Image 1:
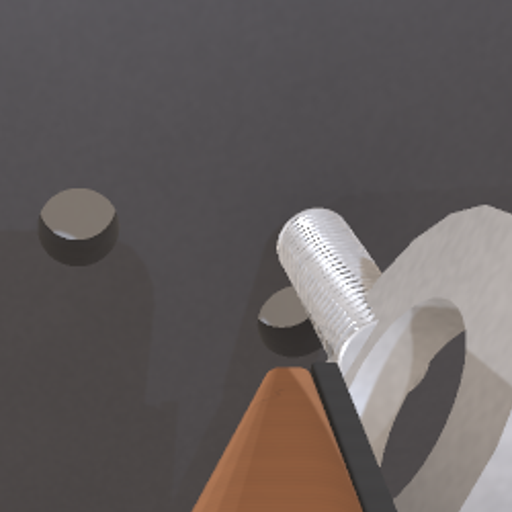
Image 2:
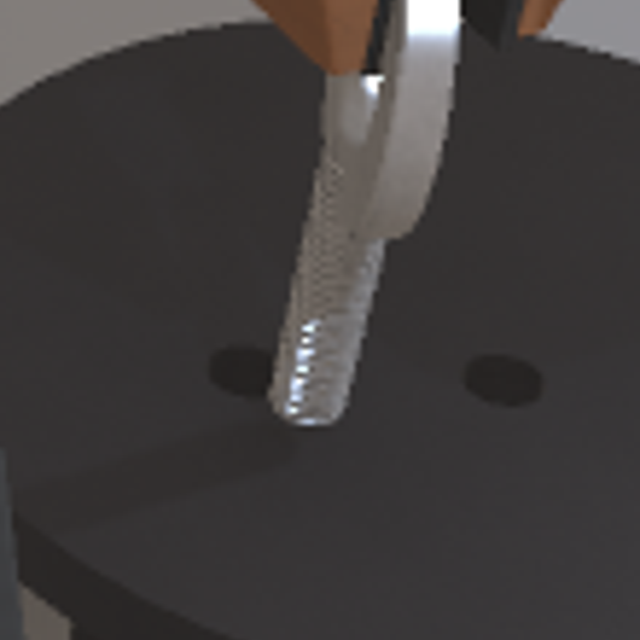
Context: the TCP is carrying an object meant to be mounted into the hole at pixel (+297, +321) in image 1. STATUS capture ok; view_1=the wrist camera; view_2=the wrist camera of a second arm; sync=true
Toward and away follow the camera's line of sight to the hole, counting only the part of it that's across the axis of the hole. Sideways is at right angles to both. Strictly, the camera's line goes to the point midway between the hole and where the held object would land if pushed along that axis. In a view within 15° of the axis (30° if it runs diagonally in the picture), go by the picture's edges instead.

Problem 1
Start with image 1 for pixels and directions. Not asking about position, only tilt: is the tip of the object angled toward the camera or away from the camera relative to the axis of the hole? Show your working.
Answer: Tip at [313, 242]
30 mm back along its center line: [412, 408]
If it were straight, that would be at [405, 426]
The difference has a component of 13.1 px toward the camera
At about 14.53 px/mm, that's 13.1 / 14.53 = 0.9 mm
Its rear end leans asin(0.9 / 30) = 2° that way, so its tip points away from the camera
So: Away
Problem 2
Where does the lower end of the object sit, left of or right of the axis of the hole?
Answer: Right
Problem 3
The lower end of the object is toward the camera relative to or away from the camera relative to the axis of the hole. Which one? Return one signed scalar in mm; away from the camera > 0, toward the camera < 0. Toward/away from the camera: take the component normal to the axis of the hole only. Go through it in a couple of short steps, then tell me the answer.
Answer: Image 1: tip at [313, 242], hole at [297, 321]
Image 2: tip at [306, 402], hole at [247, 371]
Let g be the gap along the axis, d the offset away from image 1's camera, and s the offset to the right in image 1
s ≈ 3.8 mm
In image 1 it looks -5.3 mm out along the axis: 0.45 g + 0.89 d - 0.04 s = -5.3
In image 2 it looks -1.6 mm out along the axis: 0.8 g + 0.27 d - 0.54 s = -1.6
Solving: g = 3.0 mm, d = -7.3 mm
So: -7.3
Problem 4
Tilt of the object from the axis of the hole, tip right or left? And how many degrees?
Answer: Left, 1°
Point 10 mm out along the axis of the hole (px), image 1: [318, 374]
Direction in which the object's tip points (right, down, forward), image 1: [0.01, -0.49, 0.87]
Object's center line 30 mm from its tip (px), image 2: [382, 74]
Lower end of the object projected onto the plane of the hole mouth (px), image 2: [300, 432]
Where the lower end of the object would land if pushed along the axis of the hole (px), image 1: [307, 229]
